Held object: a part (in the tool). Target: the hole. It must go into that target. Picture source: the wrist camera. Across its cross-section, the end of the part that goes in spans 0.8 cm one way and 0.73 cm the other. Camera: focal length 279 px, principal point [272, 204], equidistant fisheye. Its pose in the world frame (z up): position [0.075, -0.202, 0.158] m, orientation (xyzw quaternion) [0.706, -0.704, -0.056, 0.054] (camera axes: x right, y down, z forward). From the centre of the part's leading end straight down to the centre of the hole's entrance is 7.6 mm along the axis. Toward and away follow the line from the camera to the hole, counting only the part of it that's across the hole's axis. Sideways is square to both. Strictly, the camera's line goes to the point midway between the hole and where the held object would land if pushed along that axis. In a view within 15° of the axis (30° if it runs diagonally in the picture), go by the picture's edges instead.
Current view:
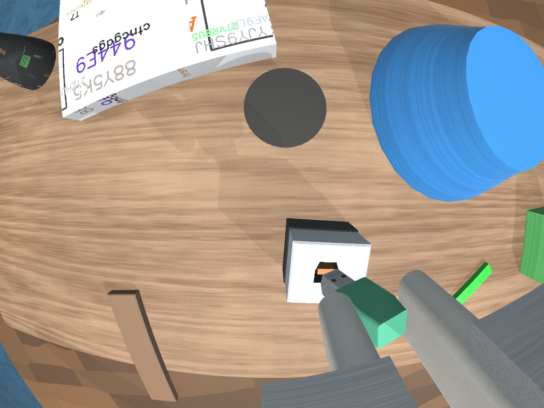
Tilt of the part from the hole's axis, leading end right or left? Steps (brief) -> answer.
Leading end at [331, 280]
30 mm back along its center line: [389, 327]
If it were straight, that would be at [355, 332]
The difference has a component of 34.8 px right
At about 4.16 px/mm, that's 34.8 / 4.16 = 8.4 mm
Its rear end leans asin(8.4 / 30) = 16° that way, so its leading end points left
So: Left

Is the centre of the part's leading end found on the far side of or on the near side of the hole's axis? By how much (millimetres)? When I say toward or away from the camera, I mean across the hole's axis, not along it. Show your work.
Leading end at [331, 280], hole at [326, 272]
Gap along the axis ≈ 7.6 mm
Pushed straight in, it lands at [326, 272]
Its miss has a component of 0.6 px to the near side
Scale that way ≈ 2.51 px/mm
Offset = 0.6 / 2.51 = 0.2 mm
So: Near side, 0.2 mm

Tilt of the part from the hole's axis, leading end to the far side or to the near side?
Near side

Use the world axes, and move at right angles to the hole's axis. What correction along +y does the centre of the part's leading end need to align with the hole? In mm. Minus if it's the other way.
0.0

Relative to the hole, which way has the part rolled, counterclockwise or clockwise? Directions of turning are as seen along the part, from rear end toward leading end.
Counterclockwise

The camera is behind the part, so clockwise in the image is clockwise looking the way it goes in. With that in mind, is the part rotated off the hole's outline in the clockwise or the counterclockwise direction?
It's rotated off in the counterclockwise direction.

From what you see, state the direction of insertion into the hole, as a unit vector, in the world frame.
[0.00, 0.00, -1.00]
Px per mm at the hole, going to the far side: 2.5
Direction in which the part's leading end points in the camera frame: [-0.32, -0.17, 0.93]
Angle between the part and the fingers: 19 degrees
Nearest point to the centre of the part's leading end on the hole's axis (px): [330, 281]
